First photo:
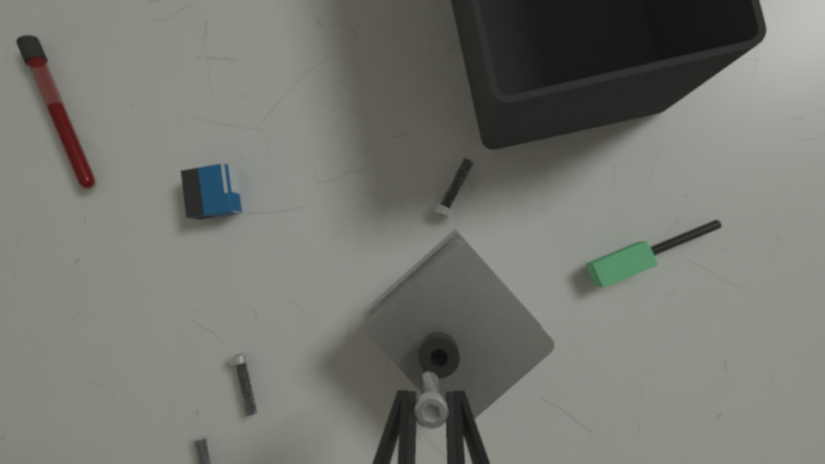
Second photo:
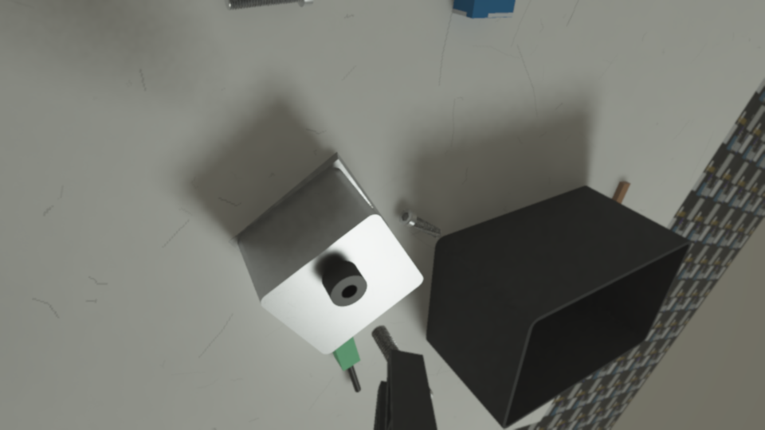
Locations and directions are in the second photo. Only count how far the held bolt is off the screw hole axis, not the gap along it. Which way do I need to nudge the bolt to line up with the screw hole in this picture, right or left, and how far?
Left, 1.5 mm
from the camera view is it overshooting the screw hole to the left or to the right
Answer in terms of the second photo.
to the right
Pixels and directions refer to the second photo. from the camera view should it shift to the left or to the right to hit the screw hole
to the left
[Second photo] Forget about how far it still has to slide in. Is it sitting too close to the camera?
Yes
